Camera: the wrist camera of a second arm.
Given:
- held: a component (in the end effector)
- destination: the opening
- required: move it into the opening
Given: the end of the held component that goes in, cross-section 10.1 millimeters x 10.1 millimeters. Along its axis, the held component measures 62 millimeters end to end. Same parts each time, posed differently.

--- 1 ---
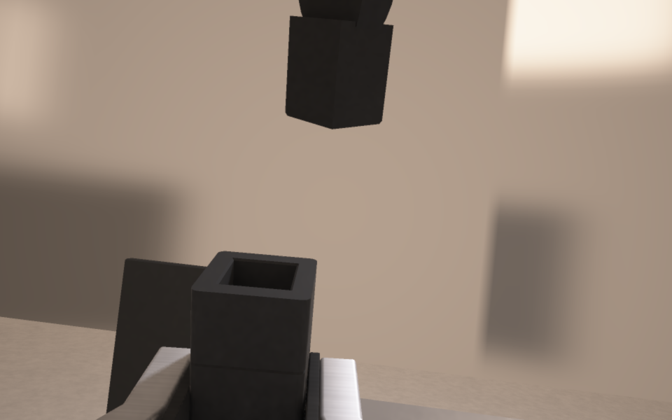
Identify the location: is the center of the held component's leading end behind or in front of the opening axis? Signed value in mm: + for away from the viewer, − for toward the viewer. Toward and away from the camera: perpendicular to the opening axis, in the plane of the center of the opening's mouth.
-1.3

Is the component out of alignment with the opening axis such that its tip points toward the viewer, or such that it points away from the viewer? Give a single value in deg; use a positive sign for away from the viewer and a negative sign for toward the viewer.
7
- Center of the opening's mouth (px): (260, 272)

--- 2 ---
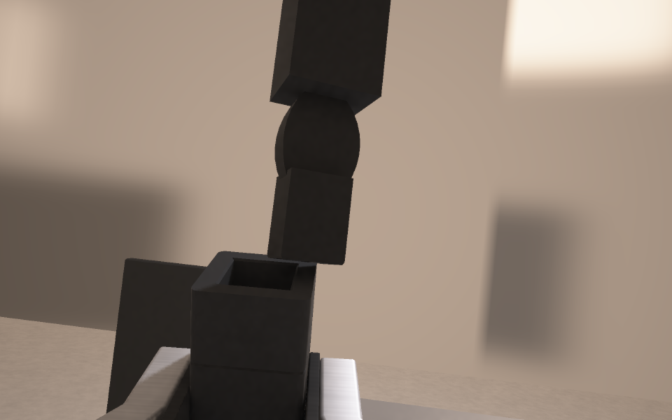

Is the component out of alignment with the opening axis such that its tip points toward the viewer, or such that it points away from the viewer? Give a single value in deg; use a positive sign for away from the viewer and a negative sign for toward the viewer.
-21
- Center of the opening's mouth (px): (260, 272)

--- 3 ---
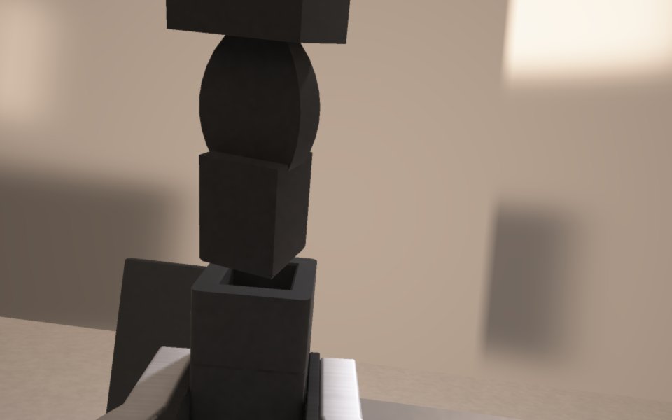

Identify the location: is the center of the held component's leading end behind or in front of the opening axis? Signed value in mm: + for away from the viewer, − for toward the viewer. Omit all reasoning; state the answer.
-12.8

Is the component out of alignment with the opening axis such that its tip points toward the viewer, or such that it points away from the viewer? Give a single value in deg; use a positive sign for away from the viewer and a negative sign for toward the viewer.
6
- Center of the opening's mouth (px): (260, 272)

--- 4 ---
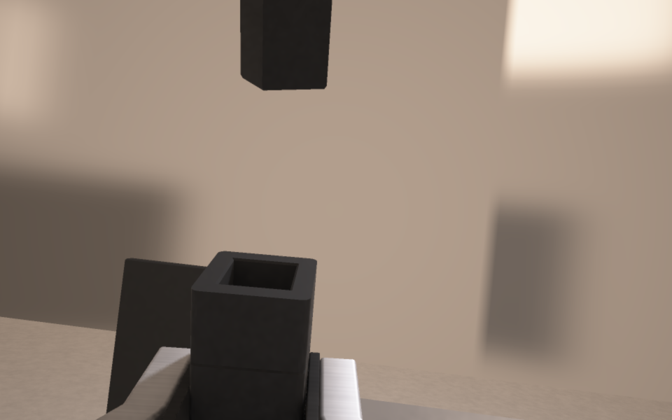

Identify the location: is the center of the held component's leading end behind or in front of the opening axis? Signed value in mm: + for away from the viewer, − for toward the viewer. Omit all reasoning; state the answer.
3.6

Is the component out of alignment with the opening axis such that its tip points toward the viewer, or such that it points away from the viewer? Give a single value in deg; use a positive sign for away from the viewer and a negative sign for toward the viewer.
10
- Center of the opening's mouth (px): (260, 272)

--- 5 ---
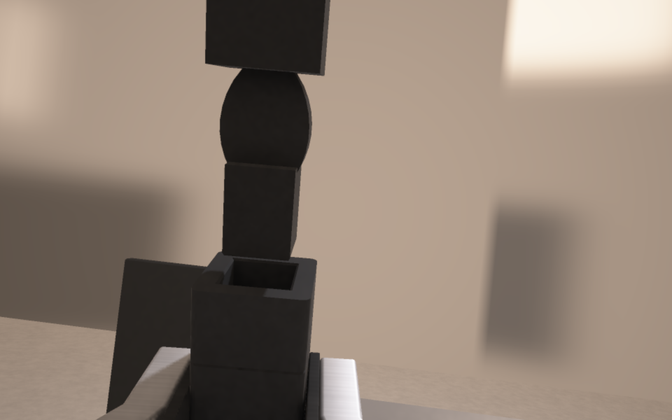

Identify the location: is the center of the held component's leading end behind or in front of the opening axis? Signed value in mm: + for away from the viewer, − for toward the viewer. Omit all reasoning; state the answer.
0.0

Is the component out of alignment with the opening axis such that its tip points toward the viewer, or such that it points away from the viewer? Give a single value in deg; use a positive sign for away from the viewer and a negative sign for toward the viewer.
0
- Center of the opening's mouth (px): (260, 272)

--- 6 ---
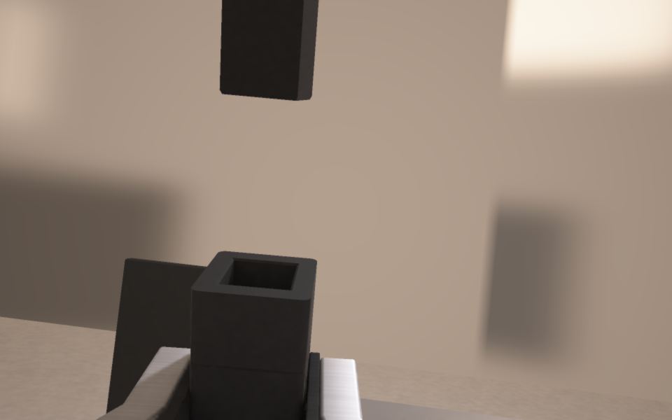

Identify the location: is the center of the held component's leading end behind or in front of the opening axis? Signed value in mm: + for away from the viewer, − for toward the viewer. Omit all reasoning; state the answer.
-5.5

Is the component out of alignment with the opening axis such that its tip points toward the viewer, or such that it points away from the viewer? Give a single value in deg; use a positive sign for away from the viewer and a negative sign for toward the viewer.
0
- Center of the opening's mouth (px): (260, 272)

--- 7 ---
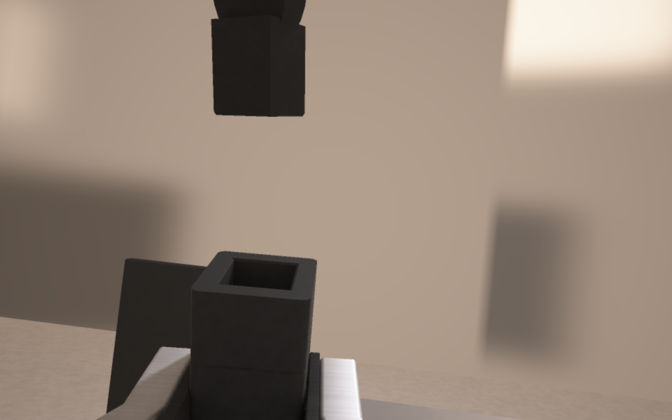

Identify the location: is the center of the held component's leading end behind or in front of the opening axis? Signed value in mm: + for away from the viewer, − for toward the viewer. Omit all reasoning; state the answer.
4.0

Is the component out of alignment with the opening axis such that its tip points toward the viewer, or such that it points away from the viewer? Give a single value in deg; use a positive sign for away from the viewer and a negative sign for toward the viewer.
-3
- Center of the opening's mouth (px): (260, 272)
